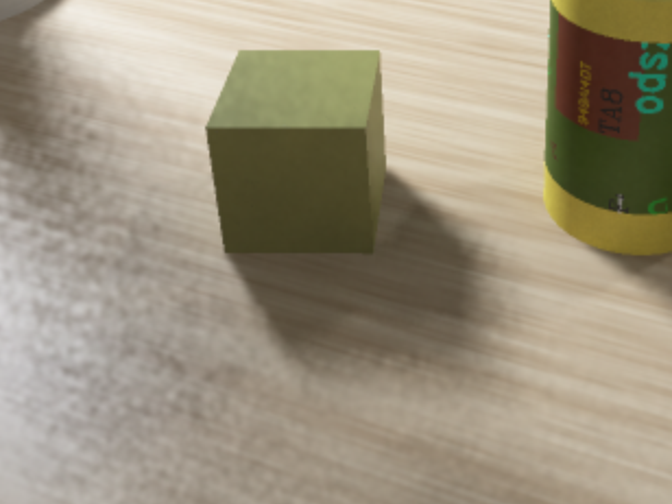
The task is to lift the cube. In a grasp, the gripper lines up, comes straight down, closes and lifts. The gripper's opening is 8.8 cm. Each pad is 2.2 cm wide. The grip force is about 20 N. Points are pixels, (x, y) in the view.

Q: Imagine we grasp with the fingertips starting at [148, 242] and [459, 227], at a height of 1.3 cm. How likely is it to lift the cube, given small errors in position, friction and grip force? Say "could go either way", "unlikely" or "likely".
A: could go either way
